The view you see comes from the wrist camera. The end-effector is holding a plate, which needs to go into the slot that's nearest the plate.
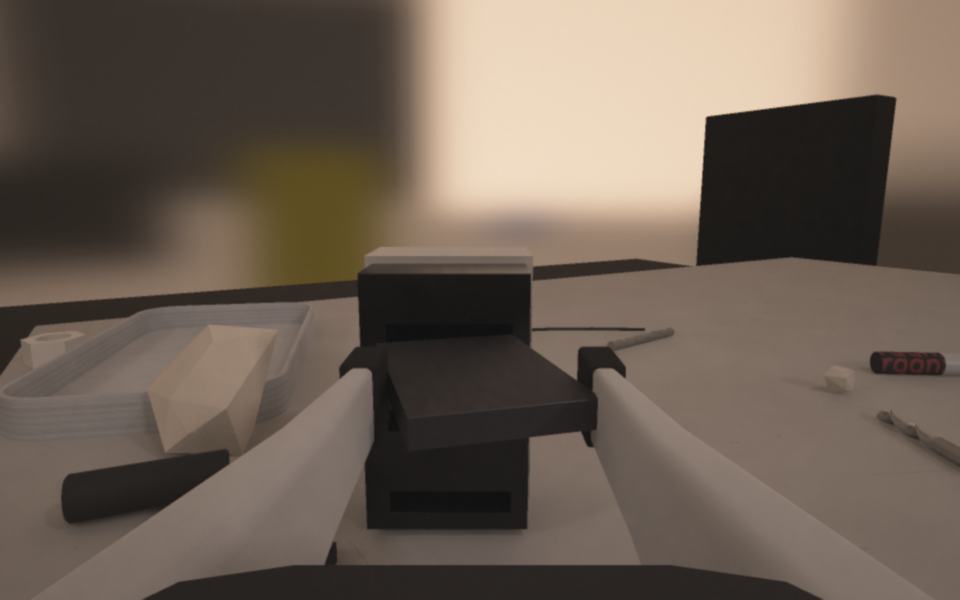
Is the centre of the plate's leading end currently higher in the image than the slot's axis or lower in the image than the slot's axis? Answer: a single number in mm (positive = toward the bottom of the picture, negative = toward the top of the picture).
0.0
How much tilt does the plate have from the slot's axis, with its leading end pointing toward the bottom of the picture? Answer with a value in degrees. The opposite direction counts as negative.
0
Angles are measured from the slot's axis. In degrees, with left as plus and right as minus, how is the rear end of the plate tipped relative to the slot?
-16°
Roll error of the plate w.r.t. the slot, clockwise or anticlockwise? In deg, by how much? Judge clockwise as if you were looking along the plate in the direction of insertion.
0 degrees
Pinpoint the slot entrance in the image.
[448, 336]
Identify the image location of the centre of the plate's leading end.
[446, 349]
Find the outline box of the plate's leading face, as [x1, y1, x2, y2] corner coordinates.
[376, 334, 511, 366]
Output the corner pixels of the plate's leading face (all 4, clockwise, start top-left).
[376, 343], [511, 334], [511, 356], [376, 366]
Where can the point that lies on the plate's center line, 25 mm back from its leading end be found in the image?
[467, 374]
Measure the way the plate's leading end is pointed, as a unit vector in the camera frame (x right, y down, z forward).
[-0.27, -0.17, 0.95]
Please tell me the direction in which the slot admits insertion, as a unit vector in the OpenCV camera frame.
[0.00, -0.18, 0.98]
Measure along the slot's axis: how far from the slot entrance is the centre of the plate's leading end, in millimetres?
Hard to tell when looking along the axis: probably 7 to 26 mm. A look from the side would help.
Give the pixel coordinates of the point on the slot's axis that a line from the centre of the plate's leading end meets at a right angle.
[445, 350]
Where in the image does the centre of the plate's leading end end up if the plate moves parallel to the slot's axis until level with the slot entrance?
[449, 336]
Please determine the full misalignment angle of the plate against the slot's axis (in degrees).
16
